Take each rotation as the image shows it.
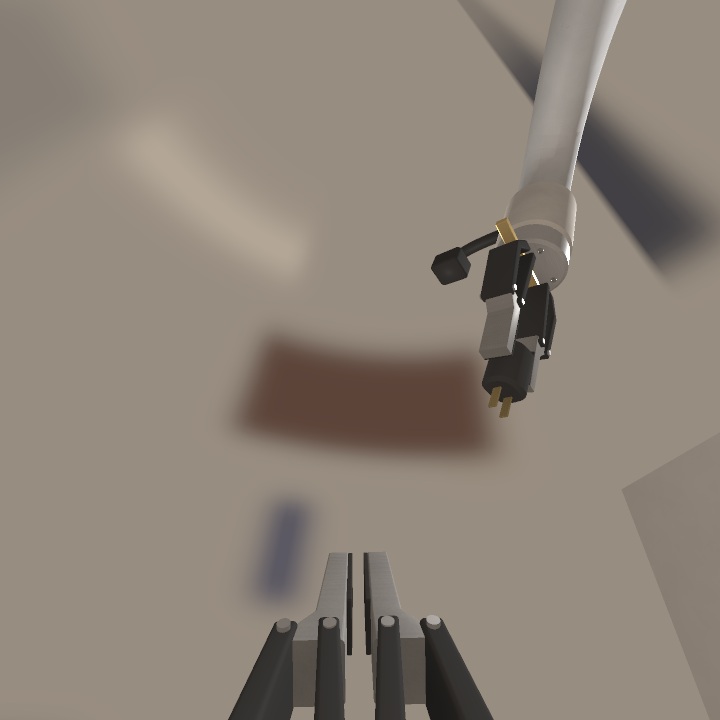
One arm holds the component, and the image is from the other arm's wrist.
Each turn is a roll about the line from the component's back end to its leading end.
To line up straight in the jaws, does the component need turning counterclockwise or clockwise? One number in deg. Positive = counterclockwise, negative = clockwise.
-13

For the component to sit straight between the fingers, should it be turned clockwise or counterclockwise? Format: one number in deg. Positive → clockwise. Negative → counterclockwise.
13

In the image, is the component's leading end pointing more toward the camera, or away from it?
Toward
